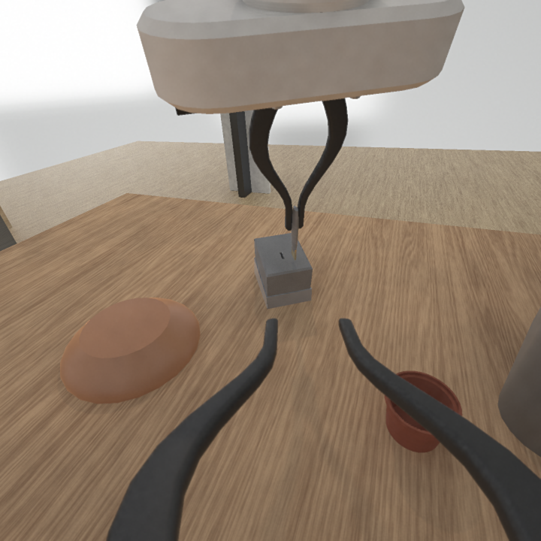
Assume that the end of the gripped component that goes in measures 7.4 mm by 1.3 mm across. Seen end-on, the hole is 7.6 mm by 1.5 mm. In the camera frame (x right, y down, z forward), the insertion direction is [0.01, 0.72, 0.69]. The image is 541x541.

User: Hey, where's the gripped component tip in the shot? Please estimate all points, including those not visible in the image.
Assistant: [293, 256]
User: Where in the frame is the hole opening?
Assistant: [282, 255]
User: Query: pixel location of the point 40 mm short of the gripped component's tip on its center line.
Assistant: [295, 214]
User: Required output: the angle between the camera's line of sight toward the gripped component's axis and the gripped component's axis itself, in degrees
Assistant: 43.1°
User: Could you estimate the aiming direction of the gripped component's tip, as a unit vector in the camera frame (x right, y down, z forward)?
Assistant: [0.03, 0.65, 0.76]
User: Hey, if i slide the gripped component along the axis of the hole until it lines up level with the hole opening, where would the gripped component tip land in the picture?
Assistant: [293, 260]
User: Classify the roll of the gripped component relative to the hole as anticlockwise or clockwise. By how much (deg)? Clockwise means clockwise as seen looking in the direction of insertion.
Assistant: Unclear from this view: somewhere between 31.0° clockwise and 7.0° anticlockwise. I'd look again from closer, or from another side.
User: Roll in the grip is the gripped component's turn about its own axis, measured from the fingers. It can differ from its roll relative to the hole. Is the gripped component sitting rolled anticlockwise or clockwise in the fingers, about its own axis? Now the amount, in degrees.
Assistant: Unclear from this view: probably between 6.0° clockwise and 31.0° anticlockwise. A closer look or another angle would help.
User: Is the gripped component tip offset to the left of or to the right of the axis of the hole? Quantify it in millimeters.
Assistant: right, 9 mm
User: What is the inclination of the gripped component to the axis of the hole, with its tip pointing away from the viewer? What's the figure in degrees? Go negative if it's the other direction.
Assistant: 5.5
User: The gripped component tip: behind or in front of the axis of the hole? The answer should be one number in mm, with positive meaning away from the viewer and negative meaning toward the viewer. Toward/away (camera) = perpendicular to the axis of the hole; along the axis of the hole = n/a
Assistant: -5
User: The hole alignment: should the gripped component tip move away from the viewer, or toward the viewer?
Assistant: away
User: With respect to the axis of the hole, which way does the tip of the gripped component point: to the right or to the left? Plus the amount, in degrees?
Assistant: right, 0.9°
